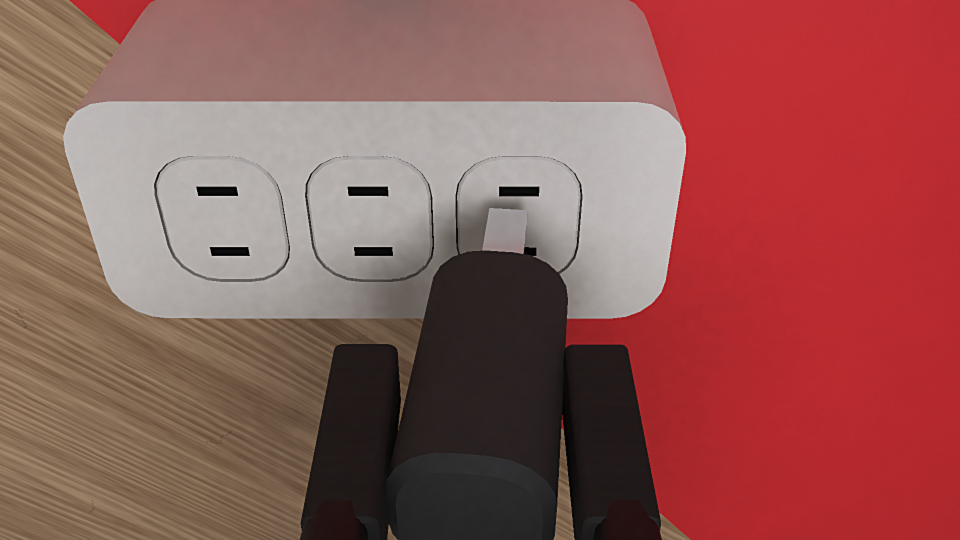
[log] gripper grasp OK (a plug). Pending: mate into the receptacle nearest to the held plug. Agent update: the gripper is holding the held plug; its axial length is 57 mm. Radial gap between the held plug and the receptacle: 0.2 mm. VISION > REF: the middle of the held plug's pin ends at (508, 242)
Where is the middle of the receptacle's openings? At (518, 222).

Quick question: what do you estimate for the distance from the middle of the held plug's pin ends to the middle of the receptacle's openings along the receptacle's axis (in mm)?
5.0
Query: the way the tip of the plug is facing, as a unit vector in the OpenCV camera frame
[0.11, -0.62, 0.77]
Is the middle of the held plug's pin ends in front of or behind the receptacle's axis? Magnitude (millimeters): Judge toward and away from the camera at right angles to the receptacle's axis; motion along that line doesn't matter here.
0.5 mm behind
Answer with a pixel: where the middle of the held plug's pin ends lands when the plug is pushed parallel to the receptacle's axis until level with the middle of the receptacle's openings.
(507, 225)
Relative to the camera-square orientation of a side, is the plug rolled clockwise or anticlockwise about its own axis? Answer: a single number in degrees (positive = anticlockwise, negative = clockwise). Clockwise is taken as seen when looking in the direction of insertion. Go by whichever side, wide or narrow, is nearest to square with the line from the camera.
5
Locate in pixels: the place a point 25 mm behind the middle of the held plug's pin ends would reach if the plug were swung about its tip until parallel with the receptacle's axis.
(511, 345)
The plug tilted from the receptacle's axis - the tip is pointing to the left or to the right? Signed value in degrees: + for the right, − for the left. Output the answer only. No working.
6
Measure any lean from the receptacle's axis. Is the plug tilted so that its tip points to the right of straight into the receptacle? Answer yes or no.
yes
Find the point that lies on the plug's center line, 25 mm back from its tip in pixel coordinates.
(493, 344)
